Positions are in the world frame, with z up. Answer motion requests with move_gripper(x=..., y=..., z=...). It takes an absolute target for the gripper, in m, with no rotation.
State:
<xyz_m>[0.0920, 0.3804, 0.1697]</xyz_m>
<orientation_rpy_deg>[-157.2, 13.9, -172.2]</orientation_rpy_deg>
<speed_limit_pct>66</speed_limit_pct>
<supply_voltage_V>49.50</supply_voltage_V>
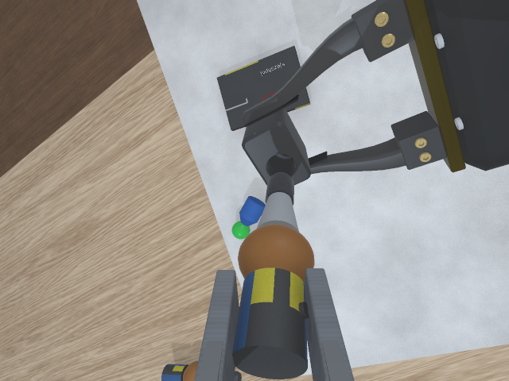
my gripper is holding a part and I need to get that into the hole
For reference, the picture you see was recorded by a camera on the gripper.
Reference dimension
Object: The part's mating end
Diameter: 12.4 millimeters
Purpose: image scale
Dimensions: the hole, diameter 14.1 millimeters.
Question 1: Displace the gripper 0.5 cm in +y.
move_gripper(x=0.0920, y=0.3854, z=0.1697)
